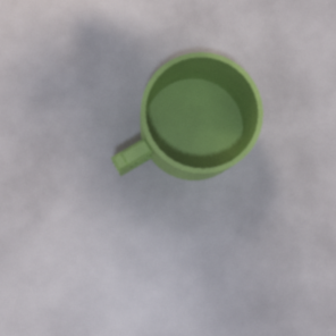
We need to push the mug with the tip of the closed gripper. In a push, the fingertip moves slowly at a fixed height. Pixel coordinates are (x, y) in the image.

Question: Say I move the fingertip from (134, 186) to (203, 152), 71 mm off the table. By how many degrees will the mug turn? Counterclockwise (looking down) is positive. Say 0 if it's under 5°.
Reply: 23
